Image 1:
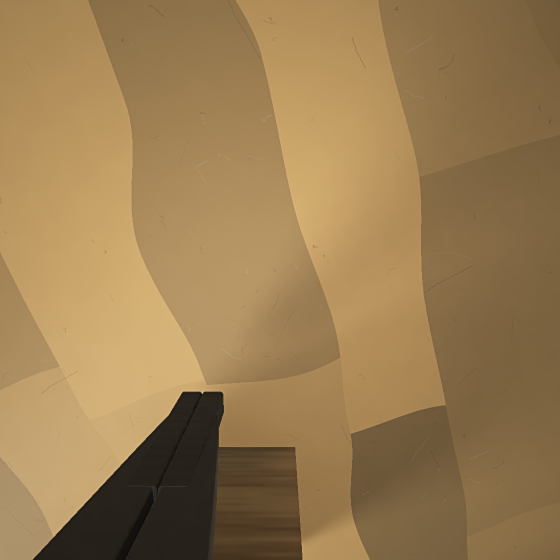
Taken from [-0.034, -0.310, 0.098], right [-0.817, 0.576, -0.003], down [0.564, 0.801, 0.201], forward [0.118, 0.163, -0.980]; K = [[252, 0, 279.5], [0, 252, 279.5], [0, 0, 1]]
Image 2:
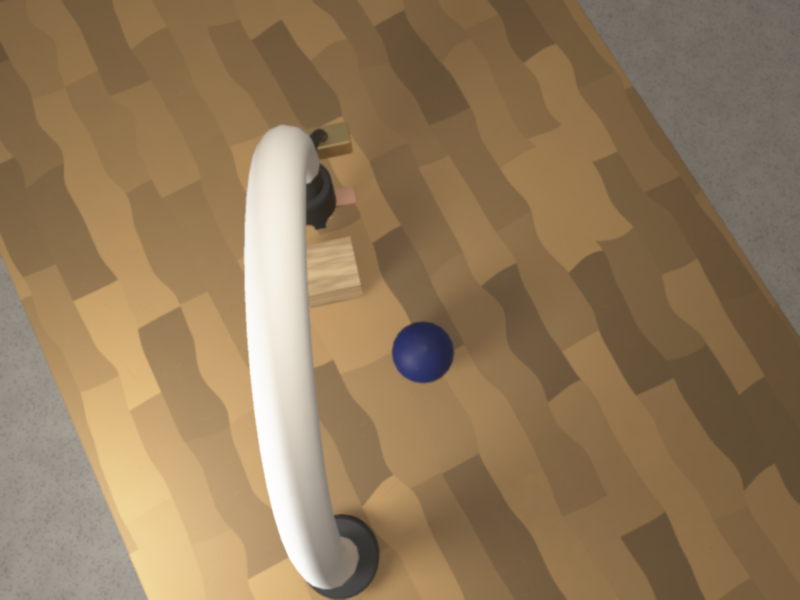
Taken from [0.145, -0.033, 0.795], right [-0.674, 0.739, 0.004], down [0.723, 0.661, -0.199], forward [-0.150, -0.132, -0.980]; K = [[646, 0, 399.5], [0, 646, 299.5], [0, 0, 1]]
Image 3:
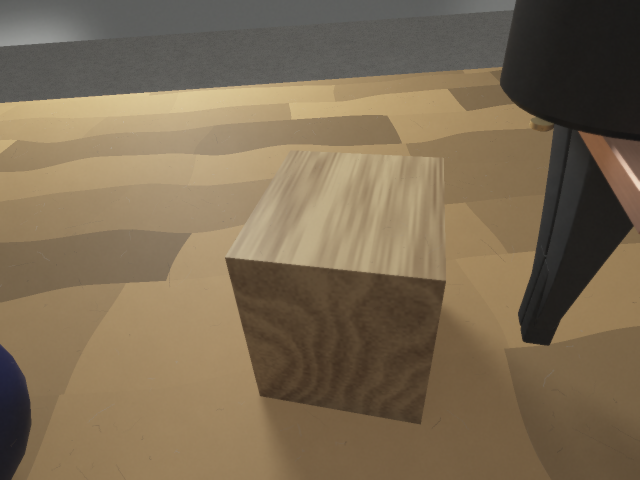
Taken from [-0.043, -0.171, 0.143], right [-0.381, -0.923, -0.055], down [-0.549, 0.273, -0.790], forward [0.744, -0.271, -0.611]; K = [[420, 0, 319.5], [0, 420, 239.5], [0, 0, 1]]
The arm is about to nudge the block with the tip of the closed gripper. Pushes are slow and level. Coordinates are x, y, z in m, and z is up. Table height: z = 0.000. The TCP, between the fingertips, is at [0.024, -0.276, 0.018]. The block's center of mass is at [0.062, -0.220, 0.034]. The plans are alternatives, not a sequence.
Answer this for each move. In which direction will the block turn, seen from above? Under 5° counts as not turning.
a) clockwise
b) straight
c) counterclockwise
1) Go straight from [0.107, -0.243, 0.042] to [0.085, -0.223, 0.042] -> c
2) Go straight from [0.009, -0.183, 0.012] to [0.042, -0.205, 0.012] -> b
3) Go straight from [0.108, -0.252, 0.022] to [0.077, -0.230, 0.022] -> b
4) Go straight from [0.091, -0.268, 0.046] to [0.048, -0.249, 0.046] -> a
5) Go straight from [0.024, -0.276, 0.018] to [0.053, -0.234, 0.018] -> b
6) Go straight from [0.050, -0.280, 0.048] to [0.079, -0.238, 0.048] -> c
